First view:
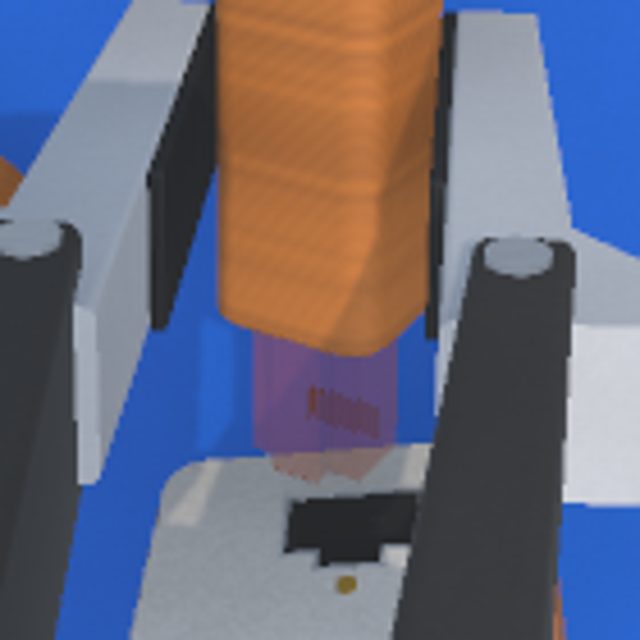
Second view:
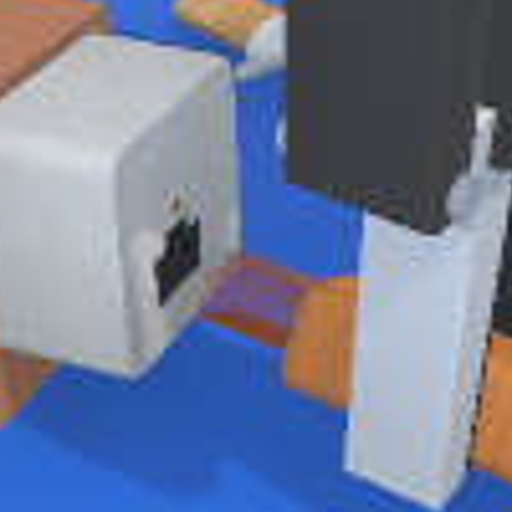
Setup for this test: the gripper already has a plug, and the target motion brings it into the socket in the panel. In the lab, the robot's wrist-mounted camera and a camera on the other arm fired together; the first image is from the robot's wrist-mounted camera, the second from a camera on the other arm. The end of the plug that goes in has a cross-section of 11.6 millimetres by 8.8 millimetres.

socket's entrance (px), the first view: [352, 521]
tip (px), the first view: [325, 449]
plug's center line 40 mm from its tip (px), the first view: [329, 56]
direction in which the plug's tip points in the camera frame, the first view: [-0.03, 0.95, 0.31]
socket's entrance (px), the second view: [178, 262]
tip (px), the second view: [222, 288]
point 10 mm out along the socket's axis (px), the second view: [246, 277]
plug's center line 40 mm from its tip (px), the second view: [484, 397]
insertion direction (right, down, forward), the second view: [-0.94, -0.21, 0.28]
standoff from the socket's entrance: 5.1 mm
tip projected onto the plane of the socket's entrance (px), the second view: [188, 280]
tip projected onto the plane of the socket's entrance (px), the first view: [332, 492]
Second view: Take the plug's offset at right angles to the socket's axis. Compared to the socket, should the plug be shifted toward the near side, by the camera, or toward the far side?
Toward the near side, 4.4 mm.
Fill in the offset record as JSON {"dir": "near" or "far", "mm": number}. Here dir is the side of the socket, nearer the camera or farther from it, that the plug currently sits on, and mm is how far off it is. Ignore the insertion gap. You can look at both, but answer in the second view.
{"dir": "far", "mm": 4.4}
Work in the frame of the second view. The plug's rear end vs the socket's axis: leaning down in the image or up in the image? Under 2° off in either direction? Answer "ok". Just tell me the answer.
down
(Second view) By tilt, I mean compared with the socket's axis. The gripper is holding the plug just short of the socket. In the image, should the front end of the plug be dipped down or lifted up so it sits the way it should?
down
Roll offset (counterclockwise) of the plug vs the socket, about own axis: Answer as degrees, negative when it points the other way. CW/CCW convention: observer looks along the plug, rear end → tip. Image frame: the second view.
-26
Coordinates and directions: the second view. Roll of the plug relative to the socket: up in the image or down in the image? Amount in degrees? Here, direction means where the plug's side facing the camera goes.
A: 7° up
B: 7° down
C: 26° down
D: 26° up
D
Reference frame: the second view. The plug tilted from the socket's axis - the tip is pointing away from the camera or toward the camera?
away
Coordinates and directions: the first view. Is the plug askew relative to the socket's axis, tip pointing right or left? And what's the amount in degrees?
left, 9°
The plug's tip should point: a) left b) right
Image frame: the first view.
b
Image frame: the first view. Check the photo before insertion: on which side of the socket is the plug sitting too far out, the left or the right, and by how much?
The left, 1.5 mm
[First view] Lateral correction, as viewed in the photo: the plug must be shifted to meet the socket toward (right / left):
Right
